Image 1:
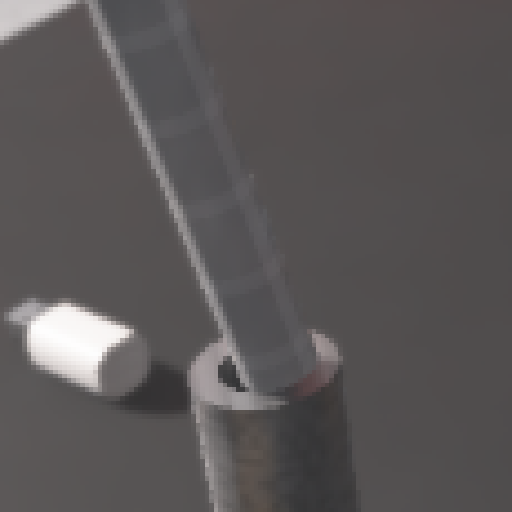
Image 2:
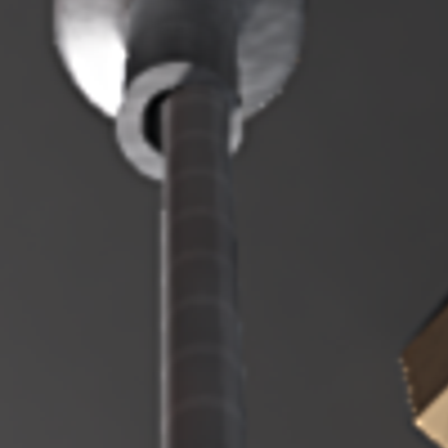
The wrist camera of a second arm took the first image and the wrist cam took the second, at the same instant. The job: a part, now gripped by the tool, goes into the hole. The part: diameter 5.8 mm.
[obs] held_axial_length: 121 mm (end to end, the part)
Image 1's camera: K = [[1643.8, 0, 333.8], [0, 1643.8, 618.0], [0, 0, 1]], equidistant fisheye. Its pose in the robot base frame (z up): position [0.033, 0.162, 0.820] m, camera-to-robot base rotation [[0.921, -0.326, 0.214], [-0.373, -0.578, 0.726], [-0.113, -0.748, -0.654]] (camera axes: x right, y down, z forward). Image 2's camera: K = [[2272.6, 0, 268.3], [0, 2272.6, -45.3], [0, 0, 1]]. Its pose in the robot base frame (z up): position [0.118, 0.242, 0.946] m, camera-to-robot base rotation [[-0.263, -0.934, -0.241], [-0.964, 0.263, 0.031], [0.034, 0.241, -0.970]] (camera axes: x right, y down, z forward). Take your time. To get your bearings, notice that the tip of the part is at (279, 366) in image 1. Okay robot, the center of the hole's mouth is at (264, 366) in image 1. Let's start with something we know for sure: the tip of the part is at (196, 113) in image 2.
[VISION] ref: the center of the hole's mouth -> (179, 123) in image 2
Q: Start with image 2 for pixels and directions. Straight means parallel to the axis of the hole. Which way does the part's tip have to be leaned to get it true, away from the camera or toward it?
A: Away
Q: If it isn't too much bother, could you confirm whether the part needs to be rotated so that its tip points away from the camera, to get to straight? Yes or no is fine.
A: Yes
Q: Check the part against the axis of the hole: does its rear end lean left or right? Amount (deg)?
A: 0.5° right
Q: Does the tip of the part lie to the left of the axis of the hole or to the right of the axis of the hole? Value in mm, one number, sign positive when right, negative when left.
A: 1
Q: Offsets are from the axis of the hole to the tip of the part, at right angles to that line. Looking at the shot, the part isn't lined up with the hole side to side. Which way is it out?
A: Right
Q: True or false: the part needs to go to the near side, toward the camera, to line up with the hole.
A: False
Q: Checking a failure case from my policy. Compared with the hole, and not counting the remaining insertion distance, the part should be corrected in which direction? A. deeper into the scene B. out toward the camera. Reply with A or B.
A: A
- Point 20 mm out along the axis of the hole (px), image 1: (222, 114)
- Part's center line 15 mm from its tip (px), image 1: (210, 189)
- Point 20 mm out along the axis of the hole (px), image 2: (178, 202)
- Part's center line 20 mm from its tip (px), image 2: (199, 233)
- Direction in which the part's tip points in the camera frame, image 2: [-0.04, -0.41, 0.91]
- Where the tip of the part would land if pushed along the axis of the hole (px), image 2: (196, 111)
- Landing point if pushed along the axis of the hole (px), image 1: (280, 374)
